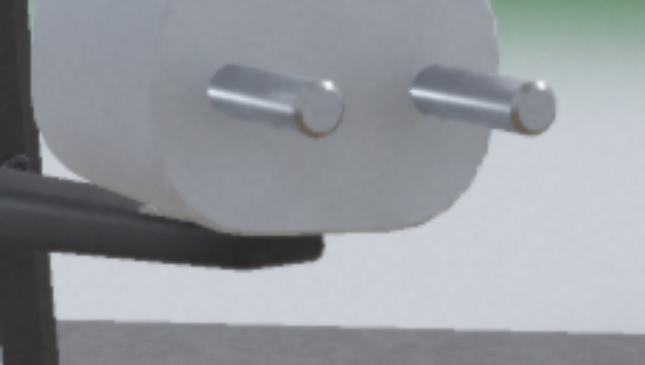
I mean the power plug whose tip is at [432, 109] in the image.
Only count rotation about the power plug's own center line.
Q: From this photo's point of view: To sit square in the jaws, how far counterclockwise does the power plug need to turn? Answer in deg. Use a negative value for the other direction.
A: 5
